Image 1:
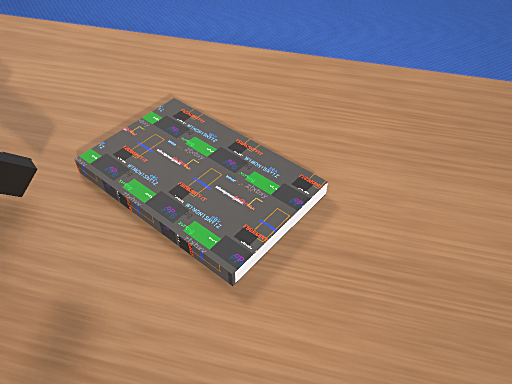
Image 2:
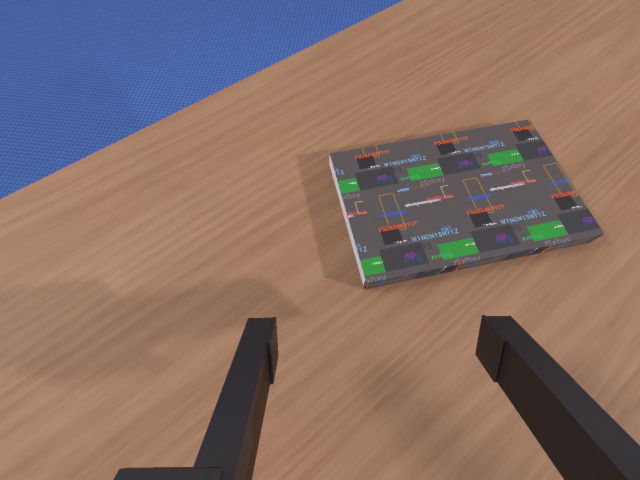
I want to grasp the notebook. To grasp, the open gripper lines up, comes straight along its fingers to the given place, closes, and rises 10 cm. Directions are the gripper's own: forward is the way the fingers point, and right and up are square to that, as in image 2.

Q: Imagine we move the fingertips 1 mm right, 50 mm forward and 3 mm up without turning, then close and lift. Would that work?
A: No

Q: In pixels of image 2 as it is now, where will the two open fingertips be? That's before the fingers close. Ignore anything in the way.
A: (292, 271) and (437, 270)

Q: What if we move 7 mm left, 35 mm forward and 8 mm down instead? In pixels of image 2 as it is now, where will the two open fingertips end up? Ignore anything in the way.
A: (273, 306) and (427, 305)

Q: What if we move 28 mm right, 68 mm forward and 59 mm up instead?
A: (344, 152) and (491, 151)
